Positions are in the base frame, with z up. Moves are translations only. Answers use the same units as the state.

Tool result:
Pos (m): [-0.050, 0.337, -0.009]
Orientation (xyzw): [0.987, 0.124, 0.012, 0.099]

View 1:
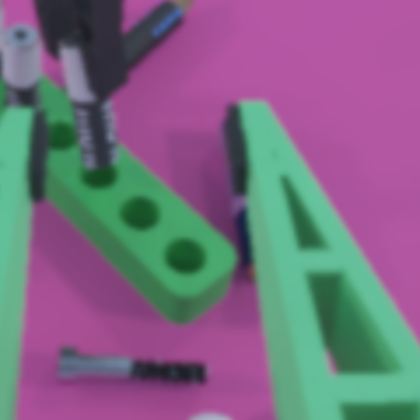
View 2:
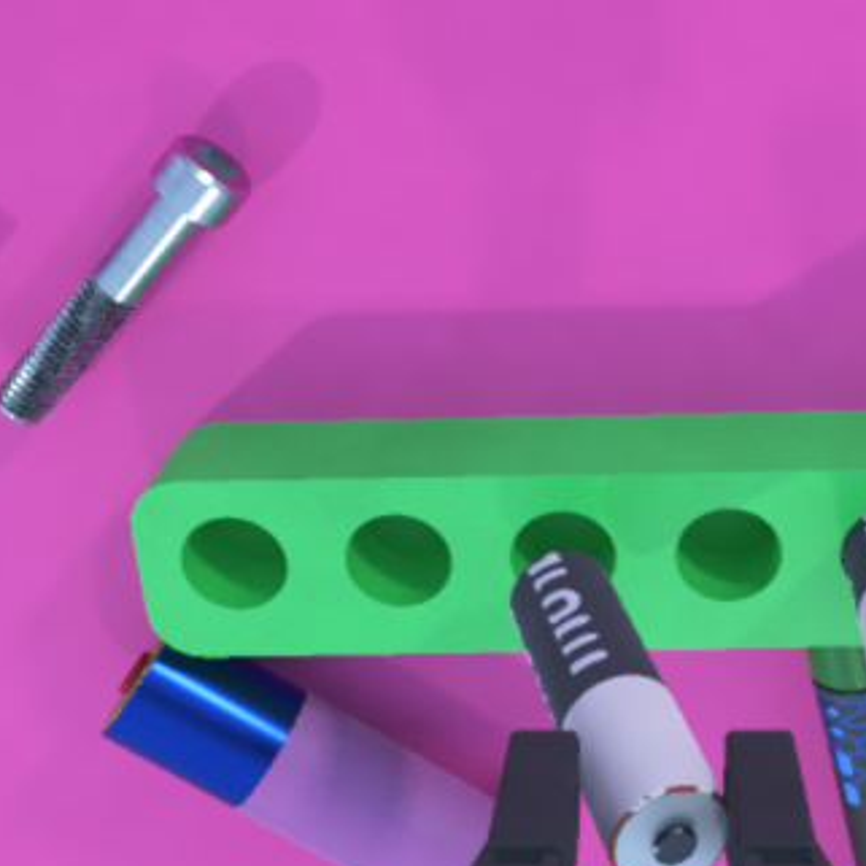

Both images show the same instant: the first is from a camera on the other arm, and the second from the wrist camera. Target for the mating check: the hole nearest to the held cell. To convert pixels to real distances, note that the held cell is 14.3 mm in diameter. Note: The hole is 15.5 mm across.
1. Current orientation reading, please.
[0.987, 0.124, 0.012, 0.099]

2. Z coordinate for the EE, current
-0.009 m

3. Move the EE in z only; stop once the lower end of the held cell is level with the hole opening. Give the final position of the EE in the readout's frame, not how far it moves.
[-0.050, 0.337, -0.018]
